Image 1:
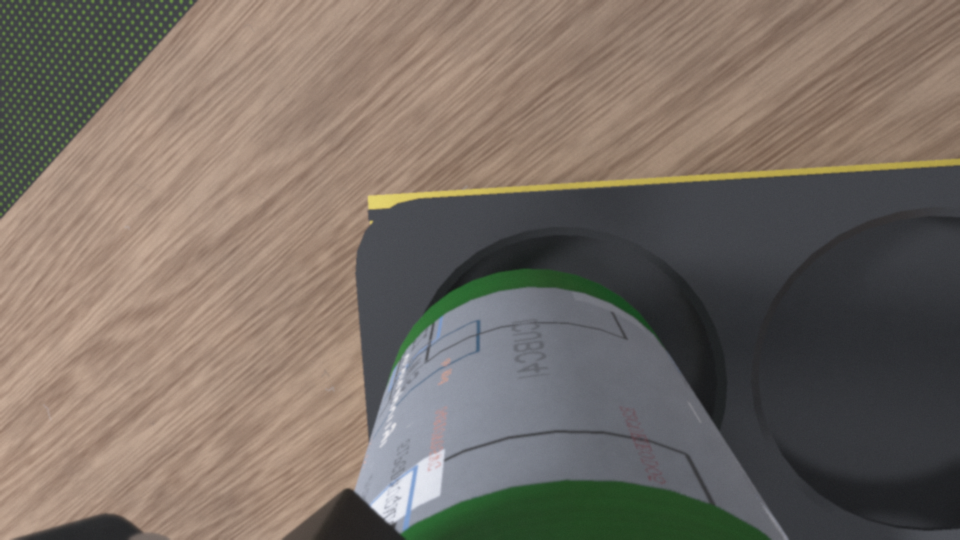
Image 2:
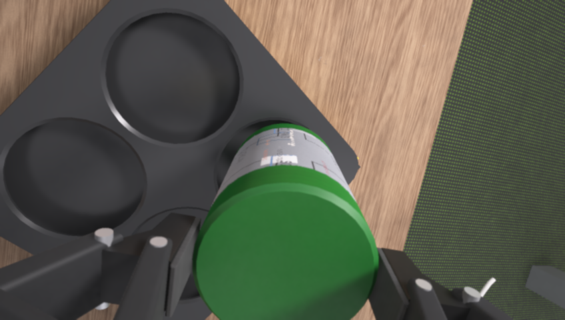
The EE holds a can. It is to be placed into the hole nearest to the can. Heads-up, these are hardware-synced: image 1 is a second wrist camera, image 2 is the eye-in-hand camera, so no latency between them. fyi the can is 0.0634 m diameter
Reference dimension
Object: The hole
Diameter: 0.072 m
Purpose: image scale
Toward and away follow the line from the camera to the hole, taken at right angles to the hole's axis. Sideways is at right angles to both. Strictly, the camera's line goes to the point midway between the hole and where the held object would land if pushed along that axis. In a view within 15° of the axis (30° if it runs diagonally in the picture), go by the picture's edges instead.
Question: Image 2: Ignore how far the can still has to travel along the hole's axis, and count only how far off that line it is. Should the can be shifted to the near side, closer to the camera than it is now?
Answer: No
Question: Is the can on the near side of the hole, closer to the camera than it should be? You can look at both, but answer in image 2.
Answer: Yes
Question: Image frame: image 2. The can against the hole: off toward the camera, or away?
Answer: toward the camera
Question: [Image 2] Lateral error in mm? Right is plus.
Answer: 6.6 mm
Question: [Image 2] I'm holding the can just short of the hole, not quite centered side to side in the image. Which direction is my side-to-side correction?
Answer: Leftward.
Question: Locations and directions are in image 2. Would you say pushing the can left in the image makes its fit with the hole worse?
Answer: No
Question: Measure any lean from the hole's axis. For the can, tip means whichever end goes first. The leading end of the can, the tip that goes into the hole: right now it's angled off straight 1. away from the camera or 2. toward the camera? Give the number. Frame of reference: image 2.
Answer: 1
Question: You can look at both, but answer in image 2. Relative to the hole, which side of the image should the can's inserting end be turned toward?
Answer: Left
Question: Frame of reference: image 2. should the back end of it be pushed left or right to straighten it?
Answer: right
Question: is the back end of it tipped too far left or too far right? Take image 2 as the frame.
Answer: left
